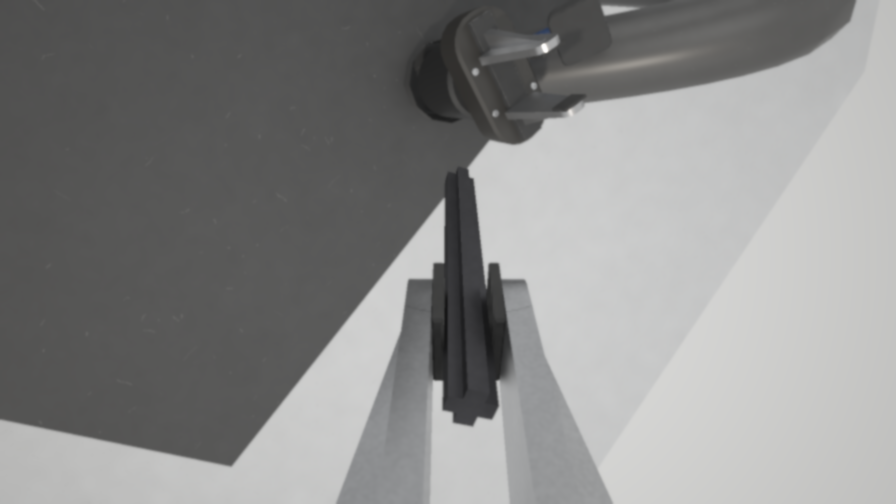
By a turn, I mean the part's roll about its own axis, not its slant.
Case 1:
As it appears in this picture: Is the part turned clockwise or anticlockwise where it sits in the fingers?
Clockwise

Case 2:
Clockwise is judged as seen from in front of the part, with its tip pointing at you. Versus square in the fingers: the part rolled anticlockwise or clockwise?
Anticlockwise

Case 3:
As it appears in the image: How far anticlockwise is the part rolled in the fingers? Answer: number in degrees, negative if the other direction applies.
-16
